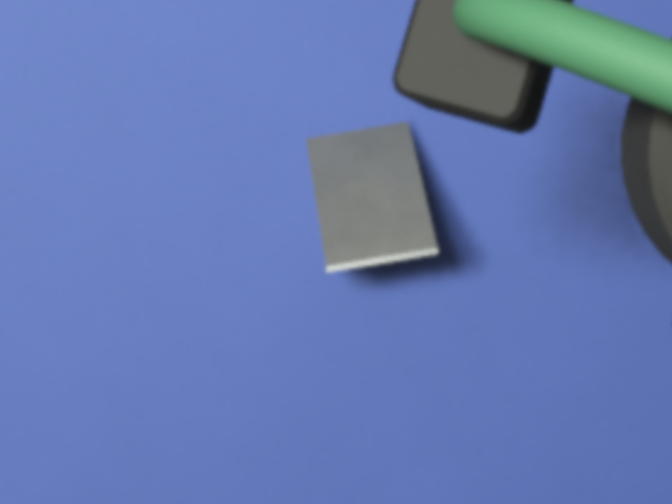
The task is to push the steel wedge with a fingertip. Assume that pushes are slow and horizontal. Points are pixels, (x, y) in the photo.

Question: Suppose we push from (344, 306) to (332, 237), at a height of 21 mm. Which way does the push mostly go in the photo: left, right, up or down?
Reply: up

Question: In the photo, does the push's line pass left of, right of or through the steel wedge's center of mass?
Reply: Left of it

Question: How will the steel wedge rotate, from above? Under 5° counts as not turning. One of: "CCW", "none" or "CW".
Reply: CW
